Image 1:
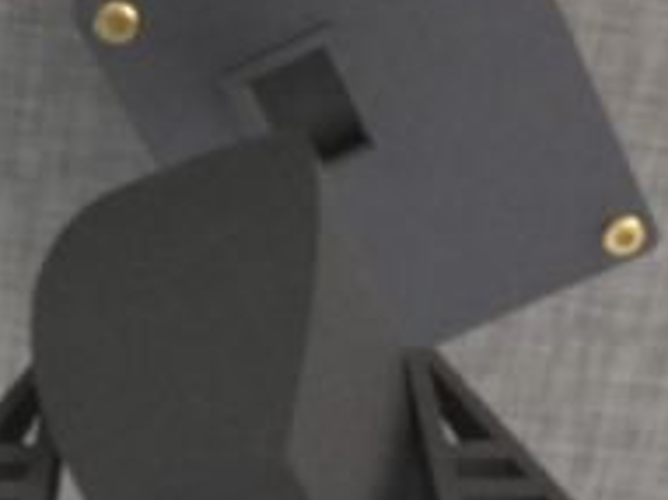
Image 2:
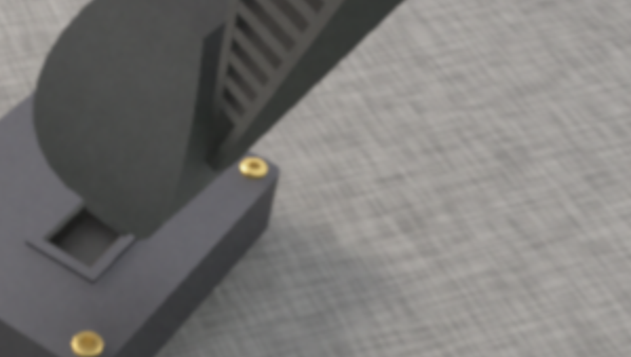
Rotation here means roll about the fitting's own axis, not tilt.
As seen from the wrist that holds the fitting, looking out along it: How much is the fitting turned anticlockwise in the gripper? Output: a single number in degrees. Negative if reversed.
23
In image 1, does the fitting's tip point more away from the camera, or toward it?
away
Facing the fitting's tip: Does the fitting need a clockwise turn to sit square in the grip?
no
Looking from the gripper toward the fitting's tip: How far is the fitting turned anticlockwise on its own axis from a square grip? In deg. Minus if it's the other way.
23
